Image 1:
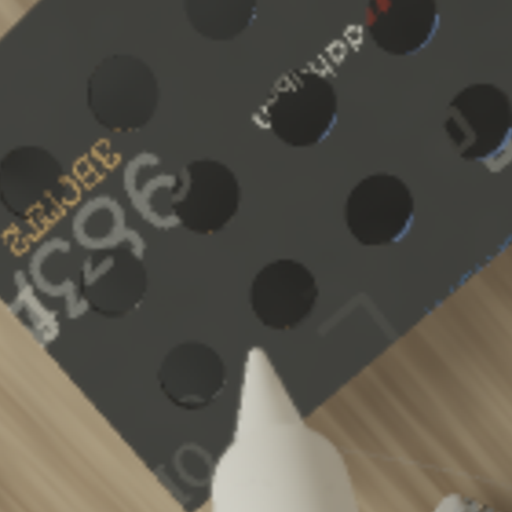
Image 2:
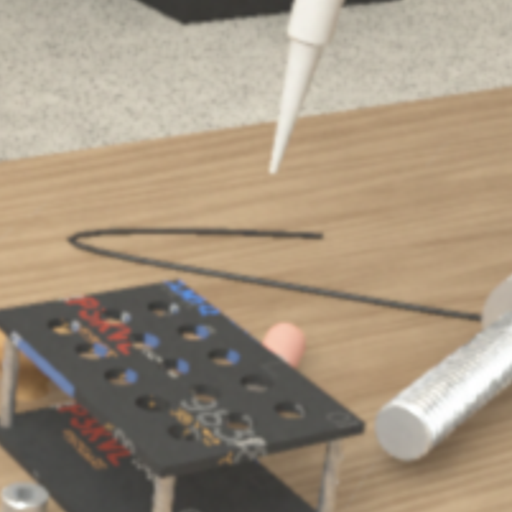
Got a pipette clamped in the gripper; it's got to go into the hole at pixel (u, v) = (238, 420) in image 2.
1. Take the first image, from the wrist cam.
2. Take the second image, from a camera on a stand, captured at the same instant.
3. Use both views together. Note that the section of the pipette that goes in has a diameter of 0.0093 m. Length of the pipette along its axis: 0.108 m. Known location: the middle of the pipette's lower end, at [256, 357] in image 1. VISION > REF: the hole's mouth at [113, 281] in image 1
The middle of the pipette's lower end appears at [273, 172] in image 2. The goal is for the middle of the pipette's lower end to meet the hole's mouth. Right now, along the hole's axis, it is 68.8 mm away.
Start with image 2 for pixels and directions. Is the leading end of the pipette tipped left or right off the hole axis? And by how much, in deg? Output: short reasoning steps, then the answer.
Leading end at [273, 172]
30 mm back along its center line: [300, 70]
If it were straight, that would be at [286, 68]
The difference has a component of 14.1 px right
At about 3.71 px/mm, that's 14.1 / 3.71 = 3.8 mm
Its tail end leans asin(3.8 / 30) = 7° that way, so its leading end points left
Answer: Left, 7°
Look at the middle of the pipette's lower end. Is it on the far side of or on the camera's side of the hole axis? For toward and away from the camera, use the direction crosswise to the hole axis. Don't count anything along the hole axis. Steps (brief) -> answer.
Leading end at [273, 172], hole at [238, 420]
Gap along the axis ≈ 68.8 mm
Pushed straight in, it lands at [245, 390]
Its miss has a component of 30.9 px away from the camera
Scale that way ≈ 1.61 px/mm
Offset = 30.9 / 1.61 = 19.2 mm
Answer: Far side
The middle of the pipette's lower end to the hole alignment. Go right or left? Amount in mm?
Left, 0.8 mm
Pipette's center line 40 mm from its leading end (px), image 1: [280, 491]
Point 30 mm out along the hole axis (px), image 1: [102, 311]
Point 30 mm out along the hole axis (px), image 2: [250, 326]
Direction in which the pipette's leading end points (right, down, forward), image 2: [-0.20, 0.87, 0.45]
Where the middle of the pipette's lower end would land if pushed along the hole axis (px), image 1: [242, 277]
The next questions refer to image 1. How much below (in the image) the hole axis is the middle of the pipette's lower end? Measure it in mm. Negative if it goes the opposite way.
-0.7
